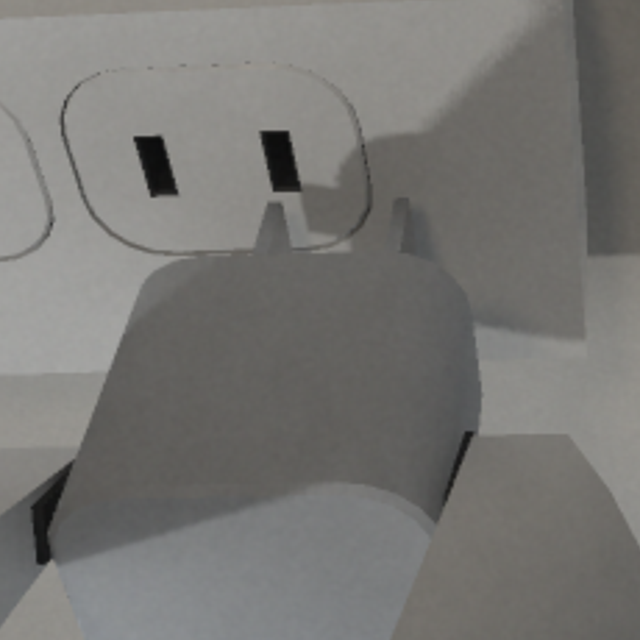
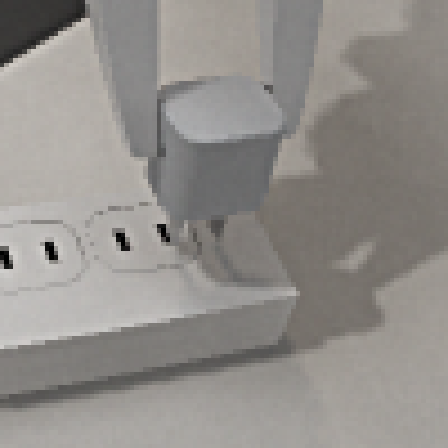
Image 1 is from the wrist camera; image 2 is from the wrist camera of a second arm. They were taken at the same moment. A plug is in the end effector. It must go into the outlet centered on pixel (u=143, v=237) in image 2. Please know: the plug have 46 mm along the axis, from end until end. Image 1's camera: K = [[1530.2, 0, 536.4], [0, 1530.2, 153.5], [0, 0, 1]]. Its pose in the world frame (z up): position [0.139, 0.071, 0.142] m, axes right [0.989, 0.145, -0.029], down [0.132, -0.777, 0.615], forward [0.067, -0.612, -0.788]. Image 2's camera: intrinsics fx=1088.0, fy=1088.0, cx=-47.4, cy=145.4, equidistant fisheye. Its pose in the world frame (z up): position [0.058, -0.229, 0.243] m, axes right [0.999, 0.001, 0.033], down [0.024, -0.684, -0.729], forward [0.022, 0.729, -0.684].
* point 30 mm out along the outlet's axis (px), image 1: (150, 383)
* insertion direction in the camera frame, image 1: [0.03, -0.62, 0.79]
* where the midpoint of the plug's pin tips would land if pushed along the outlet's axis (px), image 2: (190, 244)

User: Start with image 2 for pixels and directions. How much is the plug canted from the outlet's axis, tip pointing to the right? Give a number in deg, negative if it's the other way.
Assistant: 2

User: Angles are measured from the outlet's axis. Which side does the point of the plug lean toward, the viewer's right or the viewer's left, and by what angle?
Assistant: The viewer's right, 2°
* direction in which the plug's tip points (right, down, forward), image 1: [0.04, -0.59, 0.81]
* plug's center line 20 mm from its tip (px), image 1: (311, 361)
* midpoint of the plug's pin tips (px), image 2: (193, 236)

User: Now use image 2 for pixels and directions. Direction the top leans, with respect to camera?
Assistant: Away from the camera.

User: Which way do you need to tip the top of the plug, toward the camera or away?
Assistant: toward

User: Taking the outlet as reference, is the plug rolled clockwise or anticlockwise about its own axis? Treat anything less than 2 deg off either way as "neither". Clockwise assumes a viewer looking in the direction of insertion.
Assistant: neither
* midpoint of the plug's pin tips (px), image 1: (343, 222)

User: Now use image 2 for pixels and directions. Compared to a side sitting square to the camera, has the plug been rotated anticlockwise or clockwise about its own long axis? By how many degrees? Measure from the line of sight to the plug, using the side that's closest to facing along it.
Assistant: Unclear from this view: probably between 10 deg anticlockwise and 38 deg anticlockwise. A closer look or another angle would help.
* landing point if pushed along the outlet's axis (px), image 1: (347, 200)
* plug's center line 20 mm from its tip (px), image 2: (205, 183)
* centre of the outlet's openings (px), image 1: (218, 164)

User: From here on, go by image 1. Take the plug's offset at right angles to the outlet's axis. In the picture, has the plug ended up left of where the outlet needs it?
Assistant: No
